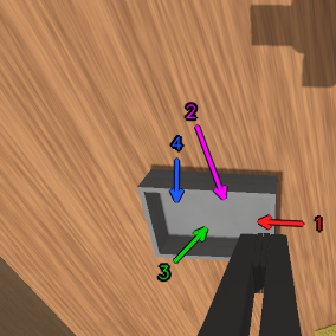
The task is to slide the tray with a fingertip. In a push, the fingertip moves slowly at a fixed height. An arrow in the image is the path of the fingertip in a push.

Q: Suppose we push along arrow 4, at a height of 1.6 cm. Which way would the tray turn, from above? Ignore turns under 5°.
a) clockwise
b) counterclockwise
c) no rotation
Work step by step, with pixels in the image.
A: The push goes from (176, 160) to (176, 200).
In the image, it goes mostly down.
The center of mass is at (215, 214). Projected to the push's height, it's at (213, 219).
The push's line passes left of the center of mass.
Pushing down, left of the center of mass, turns it counterclockwise.
Answer: b
